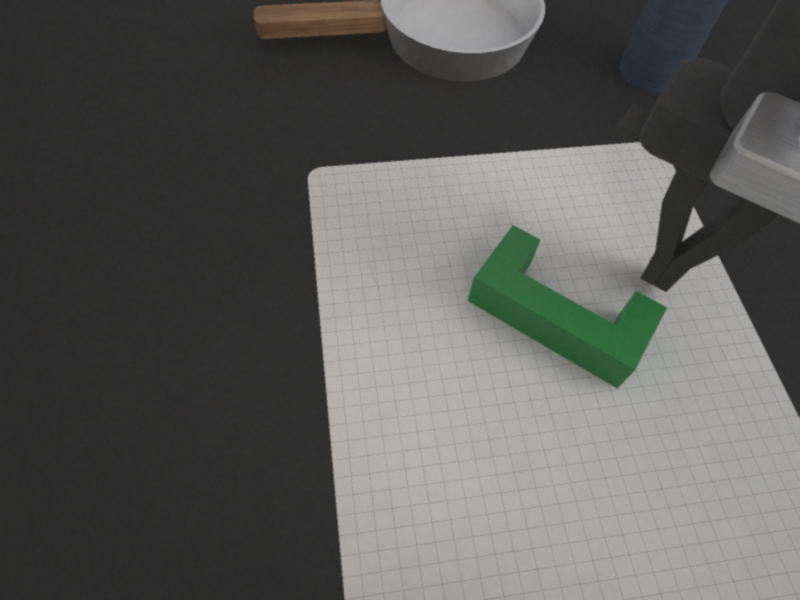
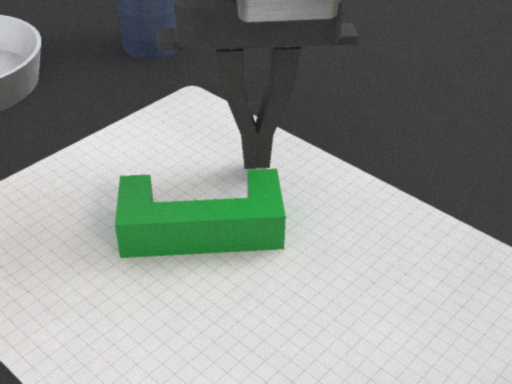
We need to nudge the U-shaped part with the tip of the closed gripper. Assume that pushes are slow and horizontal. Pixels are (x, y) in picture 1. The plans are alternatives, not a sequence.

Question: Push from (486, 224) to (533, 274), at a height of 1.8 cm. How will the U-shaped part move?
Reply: It slides along with almost no turn.

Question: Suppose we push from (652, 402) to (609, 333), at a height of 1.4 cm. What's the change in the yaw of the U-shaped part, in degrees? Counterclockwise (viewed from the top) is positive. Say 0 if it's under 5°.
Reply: 9

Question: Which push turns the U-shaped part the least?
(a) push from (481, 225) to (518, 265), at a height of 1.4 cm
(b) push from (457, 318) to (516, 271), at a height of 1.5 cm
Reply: (a)

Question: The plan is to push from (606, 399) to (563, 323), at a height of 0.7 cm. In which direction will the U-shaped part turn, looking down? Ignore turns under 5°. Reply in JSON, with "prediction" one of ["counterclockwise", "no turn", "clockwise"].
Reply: {"prediction": "counterclockwise"}

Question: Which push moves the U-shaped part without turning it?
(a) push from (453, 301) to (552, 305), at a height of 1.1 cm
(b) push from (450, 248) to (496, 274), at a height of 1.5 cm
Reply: (b)

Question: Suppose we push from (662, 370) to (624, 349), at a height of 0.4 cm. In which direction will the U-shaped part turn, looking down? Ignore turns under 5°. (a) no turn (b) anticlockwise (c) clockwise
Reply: a
